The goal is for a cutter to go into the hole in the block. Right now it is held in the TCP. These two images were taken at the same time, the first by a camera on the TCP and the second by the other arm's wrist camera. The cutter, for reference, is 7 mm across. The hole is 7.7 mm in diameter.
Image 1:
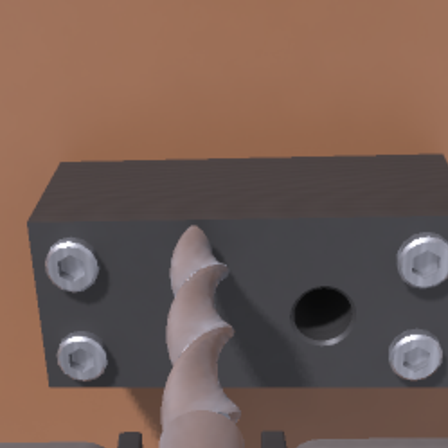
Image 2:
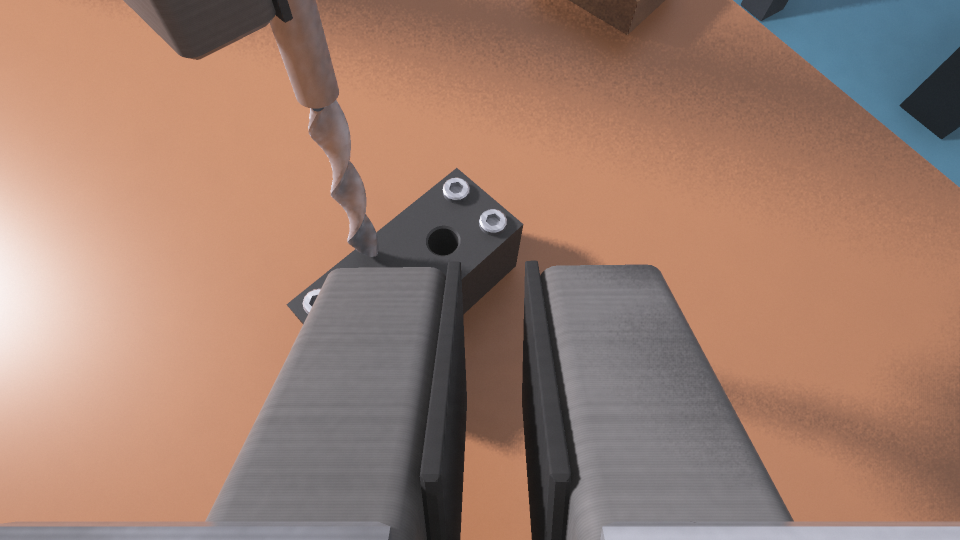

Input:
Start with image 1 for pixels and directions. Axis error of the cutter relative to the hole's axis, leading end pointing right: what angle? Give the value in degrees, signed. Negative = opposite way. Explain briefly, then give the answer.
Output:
Leading end at x=199, y=251
30 mm back along its center line: x=200, y=353
If it were straight, that would be at x=182, y=369
The difference has a component of 18.4 px right
At about 10.09 px/mm, that's 18.4 / 10.09 = 1.8 mm
Its rear end leans asin(1.8 / 30) = 3° that way, so its leading end points left
Final answer: -3

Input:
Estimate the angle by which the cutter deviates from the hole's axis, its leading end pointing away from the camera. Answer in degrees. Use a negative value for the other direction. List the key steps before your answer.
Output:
Leading end at x=199, y=251
30 mm back along its center line: x=200, y=353
If it were straight, that would be at x=182, y=369
The difference has a component of 14.8 px towards the camera
At about 8.91 px/mm, that's 14.8 / 8.91 = 1.7 mm
Its rear end leans asin(1.7 / 30) = 3° that way, so its leading end points away from the camera
Final answer: 3

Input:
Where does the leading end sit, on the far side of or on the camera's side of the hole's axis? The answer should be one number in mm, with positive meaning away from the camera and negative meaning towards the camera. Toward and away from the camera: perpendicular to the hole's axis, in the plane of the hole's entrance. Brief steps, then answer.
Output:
Image 1: leading end at x=199, y=251, hole at x=323, y=316
Image 2: leading end at x=365, y=248, hole at x=443, y=240
Let g be the gap along the axis, d the offset away from image 1's camera, and s the offset to the right in image 1
s ≈ -15.8 mm
In image 1 it looks -10.0 mm out along the axis: 0.44 g + 0.89 d + 0.12 s = -10.0
In image 2 it looks -0.3 mm out along the axis: 0.47 g - 0.69 d + 0.55 s = -0.3
Solving: g = 2.6 mm, d = -10.4 mm
Final answer: -10.4
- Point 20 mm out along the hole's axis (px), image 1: x=331, y=393
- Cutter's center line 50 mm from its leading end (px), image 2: x=315, y=84
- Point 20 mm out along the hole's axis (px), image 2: x=439, y=197
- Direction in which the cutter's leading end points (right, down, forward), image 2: [-0.02, 0.50, 0.87]
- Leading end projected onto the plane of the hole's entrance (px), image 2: x=367, y=254
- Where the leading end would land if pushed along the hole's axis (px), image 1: x=200, y=243
